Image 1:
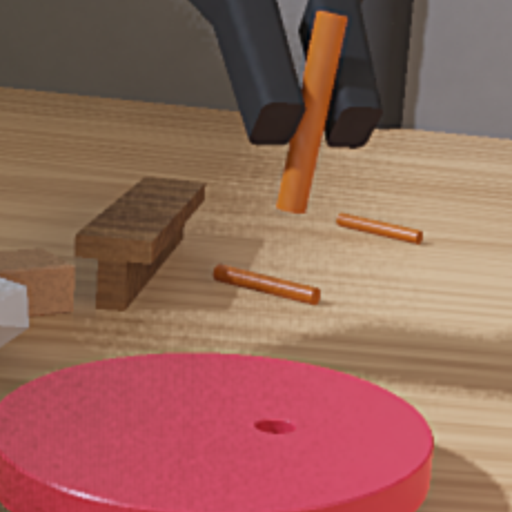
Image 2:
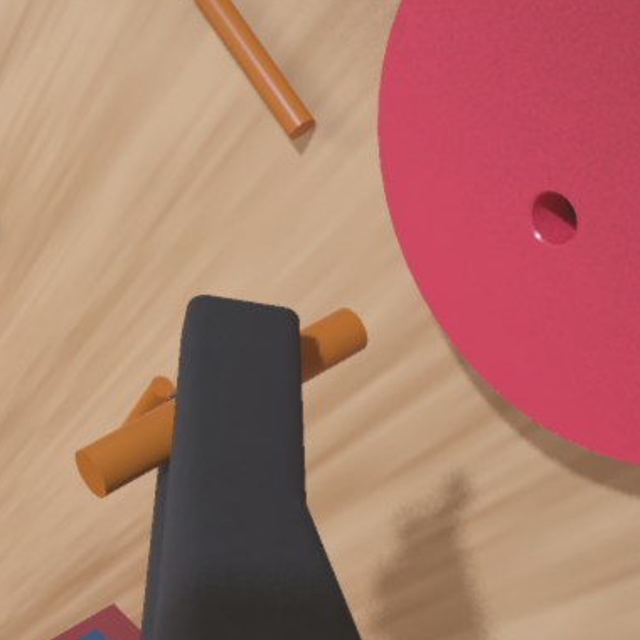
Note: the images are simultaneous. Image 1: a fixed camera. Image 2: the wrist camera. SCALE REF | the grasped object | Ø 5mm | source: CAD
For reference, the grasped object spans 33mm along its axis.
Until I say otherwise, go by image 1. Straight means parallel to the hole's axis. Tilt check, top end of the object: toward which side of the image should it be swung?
Left

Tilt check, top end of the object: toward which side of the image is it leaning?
Right

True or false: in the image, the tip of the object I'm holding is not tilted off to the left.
False

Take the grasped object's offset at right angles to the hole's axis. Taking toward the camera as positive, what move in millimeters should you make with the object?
1.5 mm

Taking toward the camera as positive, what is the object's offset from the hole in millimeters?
-1.5 mm

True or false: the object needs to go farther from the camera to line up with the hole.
False
